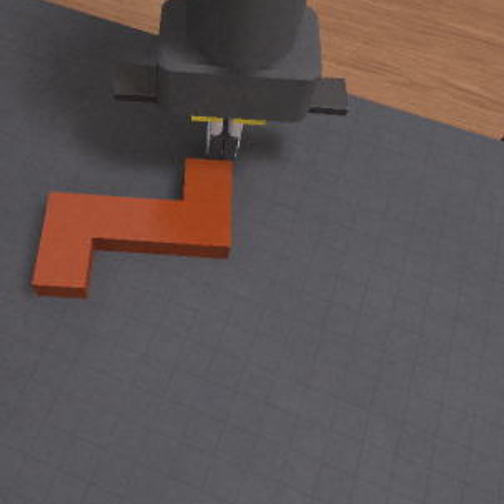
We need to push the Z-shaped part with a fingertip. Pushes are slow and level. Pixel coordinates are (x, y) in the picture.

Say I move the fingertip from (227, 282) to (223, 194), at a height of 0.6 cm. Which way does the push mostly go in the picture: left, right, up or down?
up

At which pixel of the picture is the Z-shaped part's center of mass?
(138, 225)

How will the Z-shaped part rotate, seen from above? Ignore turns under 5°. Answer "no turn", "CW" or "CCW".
CCW
